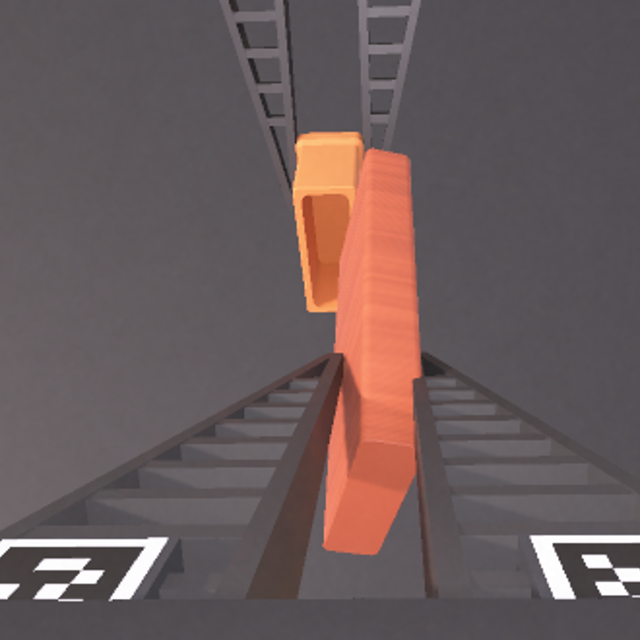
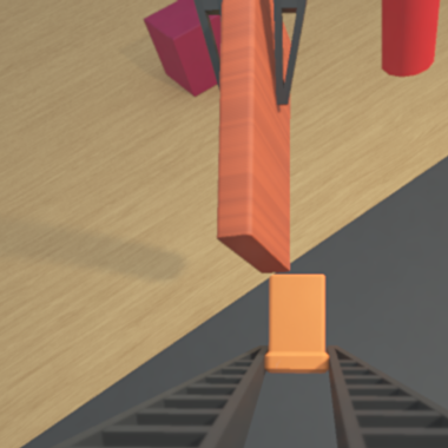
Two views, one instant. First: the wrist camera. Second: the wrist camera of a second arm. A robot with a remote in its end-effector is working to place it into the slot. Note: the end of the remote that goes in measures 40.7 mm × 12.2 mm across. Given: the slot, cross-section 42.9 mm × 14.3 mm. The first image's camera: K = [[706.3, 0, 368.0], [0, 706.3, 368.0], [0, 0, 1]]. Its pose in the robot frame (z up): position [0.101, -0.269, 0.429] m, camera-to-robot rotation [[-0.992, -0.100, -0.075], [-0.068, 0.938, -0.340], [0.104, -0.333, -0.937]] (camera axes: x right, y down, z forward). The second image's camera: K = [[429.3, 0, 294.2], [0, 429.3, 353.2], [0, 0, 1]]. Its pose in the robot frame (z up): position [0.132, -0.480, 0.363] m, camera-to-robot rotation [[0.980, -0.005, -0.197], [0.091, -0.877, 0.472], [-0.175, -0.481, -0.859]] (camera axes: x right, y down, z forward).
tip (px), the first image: [372, 213]
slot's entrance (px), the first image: [330, 254]
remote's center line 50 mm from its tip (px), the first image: [371, 335]
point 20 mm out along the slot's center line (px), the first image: [326, 294]
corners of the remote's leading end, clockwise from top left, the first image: [367, 146], [411, 156], [377, 270], [338, 264]
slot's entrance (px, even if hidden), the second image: [298, 288]
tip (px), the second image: [257, 256]
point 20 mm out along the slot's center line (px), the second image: [299, 238]
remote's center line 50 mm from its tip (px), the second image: [258, 122]
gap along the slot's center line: 0.0074 m
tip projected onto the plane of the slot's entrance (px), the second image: [256, 277]
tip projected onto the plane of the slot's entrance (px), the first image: [372, 200]

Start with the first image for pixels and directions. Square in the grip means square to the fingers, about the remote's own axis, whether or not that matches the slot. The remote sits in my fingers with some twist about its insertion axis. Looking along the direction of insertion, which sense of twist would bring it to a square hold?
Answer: Counterclockwise

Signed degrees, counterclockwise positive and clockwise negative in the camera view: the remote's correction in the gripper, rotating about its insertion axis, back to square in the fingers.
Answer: 15°

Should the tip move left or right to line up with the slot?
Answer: left

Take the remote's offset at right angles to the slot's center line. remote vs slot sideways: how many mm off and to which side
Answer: 12.0 mm, right

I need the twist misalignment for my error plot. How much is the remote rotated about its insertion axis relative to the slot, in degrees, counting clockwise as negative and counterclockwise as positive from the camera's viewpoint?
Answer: -15°

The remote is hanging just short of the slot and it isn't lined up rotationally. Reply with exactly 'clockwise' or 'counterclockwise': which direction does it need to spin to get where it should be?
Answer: counterclockwise

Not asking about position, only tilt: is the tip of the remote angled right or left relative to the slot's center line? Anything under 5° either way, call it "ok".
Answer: ok

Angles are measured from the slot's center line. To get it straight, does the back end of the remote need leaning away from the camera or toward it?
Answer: Toward the camera

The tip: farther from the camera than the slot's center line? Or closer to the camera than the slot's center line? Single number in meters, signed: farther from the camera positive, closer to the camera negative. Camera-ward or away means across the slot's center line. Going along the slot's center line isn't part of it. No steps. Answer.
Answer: -0.0205
